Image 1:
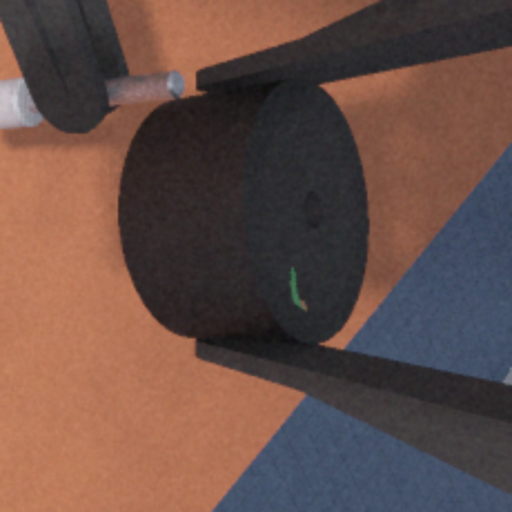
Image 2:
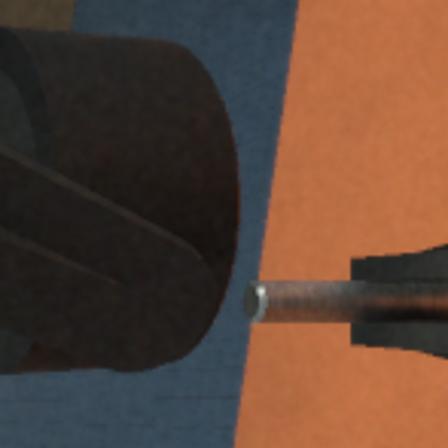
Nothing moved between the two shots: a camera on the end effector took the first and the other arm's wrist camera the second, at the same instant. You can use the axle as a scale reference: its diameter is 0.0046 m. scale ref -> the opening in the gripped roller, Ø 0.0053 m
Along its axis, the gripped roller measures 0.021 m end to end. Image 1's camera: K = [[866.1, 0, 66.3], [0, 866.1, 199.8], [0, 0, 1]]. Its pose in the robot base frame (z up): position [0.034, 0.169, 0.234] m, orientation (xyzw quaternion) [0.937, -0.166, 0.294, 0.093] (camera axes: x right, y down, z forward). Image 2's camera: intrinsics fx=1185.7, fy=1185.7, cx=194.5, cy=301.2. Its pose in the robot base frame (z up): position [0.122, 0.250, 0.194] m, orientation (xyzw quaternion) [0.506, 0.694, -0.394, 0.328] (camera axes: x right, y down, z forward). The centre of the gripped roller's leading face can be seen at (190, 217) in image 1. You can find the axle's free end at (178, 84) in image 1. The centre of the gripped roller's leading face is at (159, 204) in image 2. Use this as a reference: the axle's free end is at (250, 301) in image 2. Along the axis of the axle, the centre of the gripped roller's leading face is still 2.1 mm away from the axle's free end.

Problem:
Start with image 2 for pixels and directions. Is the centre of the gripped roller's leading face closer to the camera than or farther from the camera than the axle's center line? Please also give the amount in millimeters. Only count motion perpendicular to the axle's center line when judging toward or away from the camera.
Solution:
18.5 mm farther

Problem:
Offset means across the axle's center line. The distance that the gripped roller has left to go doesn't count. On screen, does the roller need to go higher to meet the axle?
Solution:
No

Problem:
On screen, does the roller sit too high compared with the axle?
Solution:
Yes

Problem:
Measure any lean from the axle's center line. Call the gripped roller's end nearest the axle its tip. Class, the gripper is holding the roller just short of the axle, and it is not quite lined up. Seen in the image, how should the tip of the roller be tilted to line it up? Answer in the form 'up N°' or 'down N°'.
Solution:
down 2°

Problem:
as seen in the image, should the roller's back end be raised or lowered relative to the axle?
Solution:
it should be raised.

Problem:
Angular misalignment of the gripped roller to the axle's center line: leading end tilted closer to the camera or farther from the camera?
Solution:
Farther

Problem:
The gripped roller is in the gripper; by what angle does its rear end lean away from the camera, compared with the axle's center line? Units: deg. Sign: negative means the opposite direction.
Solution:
-3
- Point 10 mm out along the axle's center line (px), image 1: (232, 77)
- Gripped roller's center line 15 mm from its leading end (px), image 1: (275, 212)
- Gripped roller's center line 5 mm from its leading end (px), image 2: (121, 203)
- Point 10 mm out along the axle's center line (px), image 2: (164, 301)
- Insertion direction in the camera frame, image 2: [0.89, 0.00, 0.45]
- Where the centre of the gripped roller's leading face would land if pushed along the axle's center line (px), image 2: (175, 204)
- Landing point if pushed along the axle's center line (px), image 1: (179, 217)
